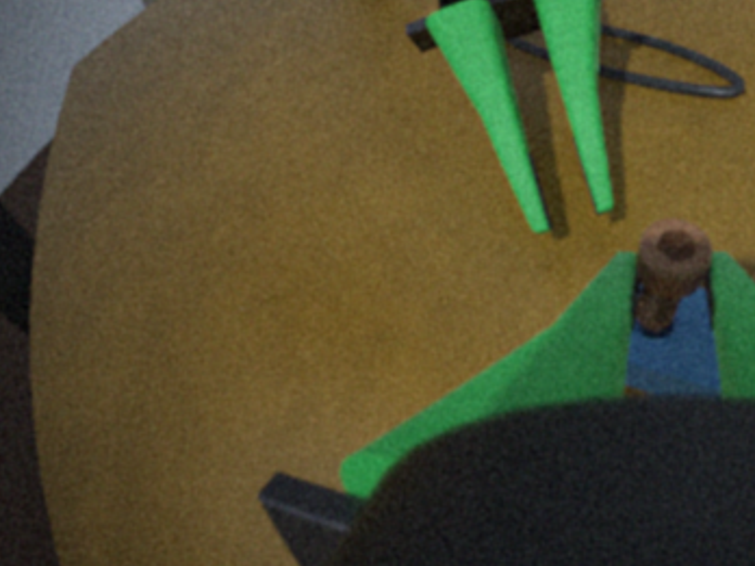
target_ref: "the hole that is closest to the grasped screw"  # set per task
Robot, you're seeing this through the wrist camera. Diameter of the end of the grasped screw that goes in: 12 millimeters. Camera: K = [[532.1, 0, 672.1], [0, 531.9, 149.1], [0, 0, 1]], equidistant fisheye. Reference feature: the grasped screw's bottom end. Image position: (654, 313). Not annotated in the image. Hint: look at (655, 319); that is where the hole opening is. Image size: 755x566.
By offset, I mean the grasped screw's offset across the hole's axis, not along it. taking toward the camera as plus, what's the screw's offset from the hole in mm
+3.9 mm

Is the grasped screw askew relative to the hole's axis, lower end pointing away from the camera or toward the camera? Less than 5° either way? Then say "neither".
neither

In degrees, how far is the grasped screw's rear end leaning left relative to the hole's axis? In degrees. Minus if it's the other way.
-13

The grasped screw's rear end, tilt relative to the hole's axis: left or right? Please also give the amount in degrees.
13° right
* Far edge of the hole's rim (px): (652, 302)
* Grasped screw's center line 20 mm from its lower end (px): (665, 281)
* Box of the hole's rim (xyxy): [636, 302, 675, 336]
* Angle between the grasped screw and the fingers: 56°
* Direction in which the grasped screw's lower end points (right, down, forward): [-0.18, 0.70, 0.70]
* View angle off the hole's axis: 28°
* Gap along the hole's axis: 11.1 mm
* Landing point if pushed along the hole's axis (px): (657, 329)
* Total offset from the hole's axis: 3.9 mm
